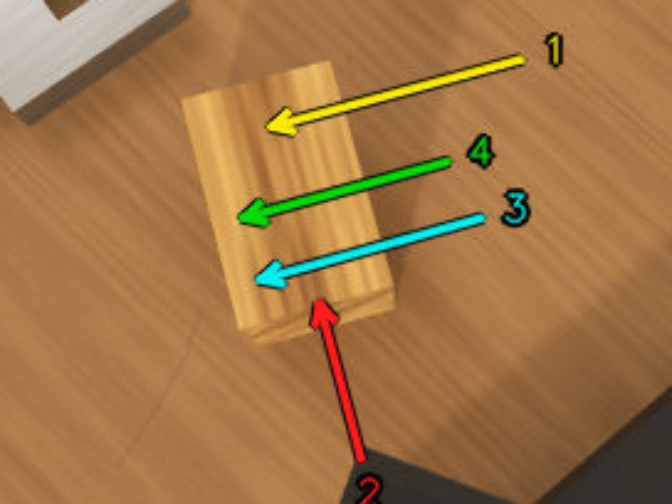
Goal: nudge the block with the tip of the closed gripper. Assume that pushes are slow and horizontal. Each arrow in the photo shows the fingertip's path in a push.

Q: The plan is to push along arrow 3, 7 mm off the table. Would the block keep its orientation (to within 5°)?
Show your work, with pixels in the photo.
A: The push goes from (481, 218) to (260, 279).
In the photo, it goes mostly left.
The center of mass is at (294, 210). Projected to the push's height, it's at (298, 220).
The push's line passes below the center of mass.
Pushing left, below the center of mass, turns it clockwise.
Answer: No.
